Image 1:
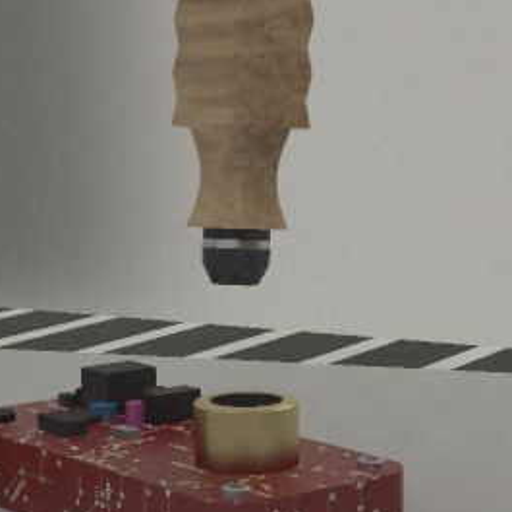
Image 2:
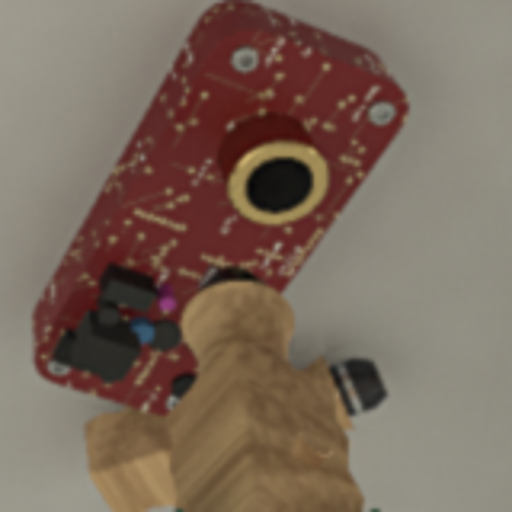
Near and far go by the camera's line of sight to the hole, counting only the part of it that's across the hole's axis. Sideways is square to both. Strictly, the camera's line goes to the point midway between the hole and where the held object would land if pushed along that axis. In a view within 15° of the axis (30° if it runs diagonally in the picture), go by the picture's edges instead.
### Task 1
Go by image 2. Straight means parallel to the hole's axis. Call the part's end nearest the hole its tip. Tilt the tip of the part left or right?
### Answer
Left
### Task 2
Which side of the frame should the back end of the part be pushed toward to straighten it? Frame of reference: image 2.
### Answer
Right
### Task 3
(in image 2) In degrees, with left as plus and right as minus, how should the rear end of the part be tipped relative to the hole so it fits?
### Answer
-6°
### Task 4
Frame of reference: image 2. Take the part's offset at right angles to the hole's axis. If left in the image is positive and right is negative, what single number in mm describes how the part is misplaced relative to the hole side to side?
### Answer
+12.4 mm
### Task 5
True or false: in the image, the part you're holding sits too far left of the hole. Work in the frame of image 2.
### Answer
True
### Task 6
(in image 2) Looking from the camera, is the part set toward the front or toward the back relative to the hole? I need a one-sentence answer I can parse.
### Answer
It is set toward the back.
